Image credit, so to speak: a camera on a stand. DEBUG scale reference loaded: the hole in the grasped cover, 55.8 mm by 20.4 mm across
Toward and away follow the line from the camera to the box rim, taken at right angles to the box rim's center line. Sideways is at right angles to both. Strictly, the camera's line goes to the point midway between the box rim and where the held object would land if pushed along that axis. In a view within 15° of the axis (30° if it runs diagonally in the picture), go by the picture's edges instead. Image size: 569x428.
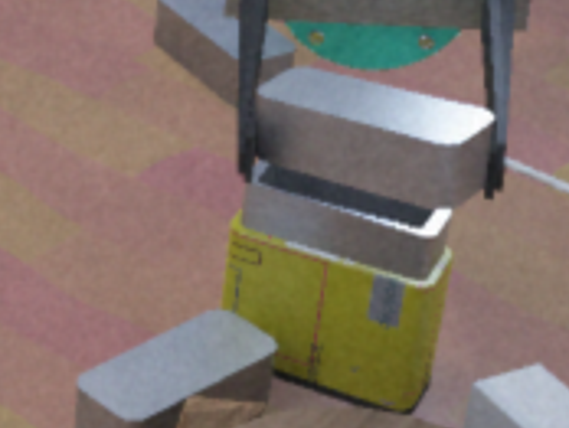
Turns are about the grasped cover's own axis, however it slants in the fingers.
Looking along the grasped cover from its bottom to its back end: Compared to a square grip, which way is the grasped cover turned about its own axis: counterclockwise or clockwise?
Counterclockwise
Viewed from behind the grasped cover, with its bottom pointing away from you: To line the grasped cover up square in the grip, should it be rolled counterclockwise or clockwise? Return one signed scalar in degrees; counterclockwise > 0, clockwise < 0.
+28
